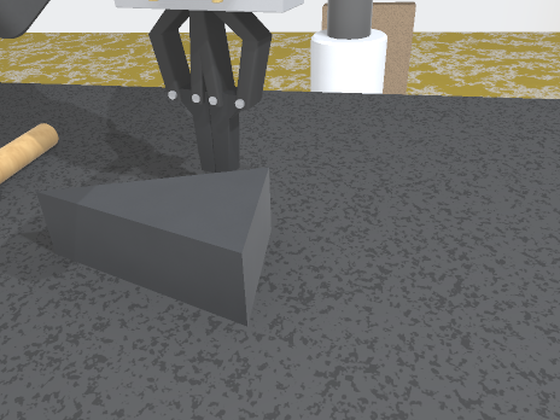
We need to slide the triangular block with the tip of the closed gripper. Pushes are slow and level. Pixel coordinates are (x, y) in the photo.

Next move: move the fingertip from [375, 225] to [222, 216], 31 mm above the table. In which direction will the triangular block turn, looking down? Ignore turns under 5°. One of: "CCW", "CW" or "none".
none
